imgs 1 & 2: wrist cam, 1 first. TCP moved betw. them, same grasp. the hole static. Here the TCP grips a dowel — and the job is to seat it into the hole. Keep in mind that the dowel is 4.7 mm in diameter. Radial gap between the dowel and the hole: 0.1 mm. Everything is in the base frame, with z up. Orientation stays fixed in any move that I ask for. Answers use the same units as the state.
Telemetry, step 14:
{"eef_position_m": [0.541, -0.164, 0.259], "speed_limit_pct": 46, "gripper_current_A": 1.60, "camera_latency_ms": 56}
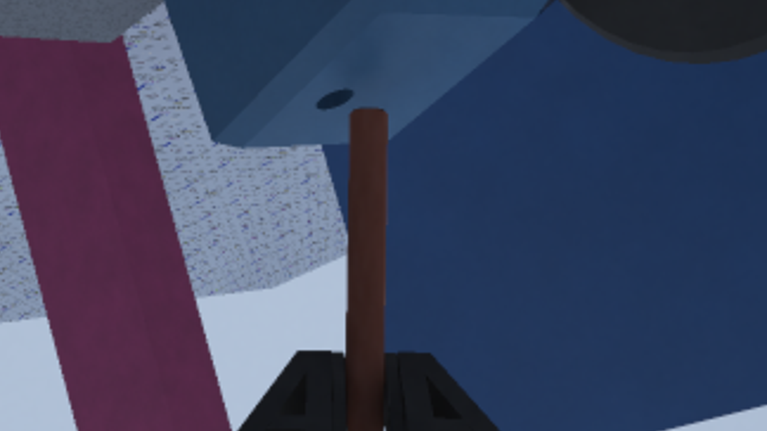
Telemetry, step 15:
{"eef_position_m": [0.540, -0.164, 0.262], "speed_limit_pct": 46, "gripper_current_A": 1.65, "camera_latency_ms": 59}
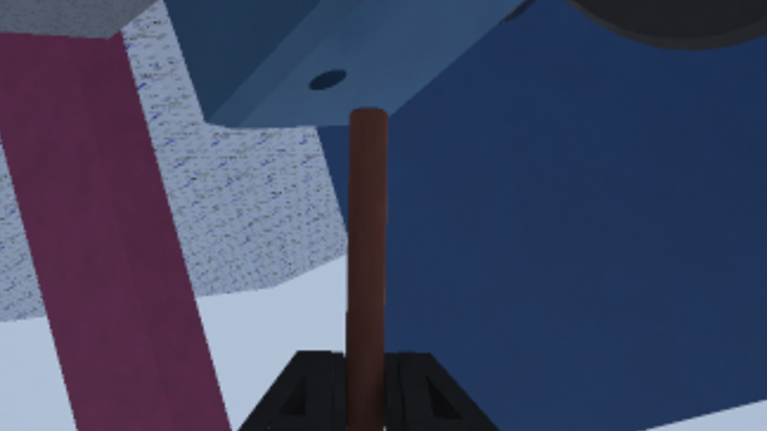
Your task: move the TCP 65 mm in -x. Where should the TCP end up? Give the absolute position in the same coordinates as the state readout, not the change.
[0.475, -0.164, 0.262]
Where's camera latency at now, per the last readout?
59 ms
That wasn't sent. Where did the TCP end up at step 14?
[0.541, -0.164, 0.259]
